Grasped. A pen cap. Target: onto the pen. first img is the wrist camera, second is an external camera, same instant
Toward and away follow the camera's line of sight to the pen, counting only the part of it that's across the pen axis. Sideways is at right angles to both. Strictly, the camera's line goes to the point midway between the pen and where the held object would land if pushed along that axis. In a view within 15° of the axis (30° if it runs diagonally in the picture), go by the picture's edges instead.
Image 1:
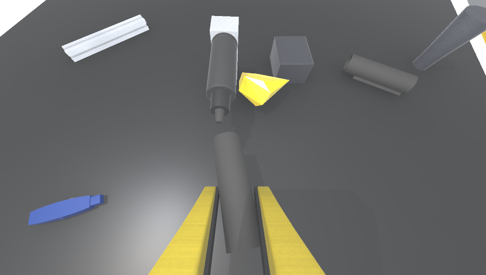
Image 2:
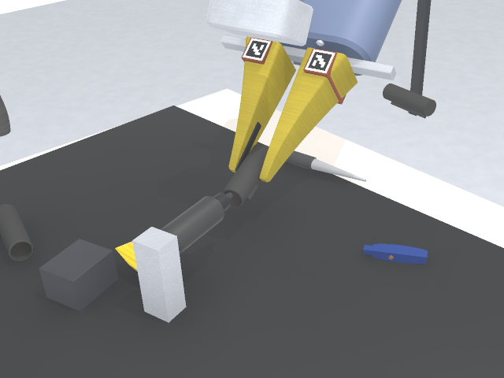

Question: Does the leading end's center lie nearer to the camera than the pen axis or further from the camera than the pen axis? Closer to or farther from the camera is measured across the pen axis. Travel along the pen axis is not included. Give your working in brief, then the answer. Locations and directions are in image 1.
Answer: Image 1: leading end at (226,139), pen at (219,122)
Image 2: leading end at (232,198), pen at (230,195)
Let g be the gap along the axis, d the offset away from image 1's camera, and s the offset to the right in image 1
s ≈ 4.4 mm
In image 1 it looks 8.6 mm out along the axis: 0.88 g + 0.48 d - 0.01 s = 8.6
In image 2 it looks -0.7 mm out along the axis: 0.73 g - 0.44 d - 0.52 s = -0.7
Solving: g = 6.2 mm, d = 6.7 mm
Answer: Further
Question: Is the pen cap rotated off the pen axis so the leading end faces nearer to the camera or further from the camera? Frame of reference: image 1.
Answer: Further
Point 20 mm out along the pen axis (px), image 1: (216,160)
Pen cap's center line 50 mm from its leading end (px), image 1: (245,248)
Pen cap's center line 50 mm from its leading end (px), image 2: (262,153)
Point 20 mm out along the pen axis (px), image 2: (249,180)
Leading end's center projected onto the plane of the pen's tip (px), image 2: (226,203)
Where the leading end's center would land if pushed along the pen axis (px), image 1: (226,129)
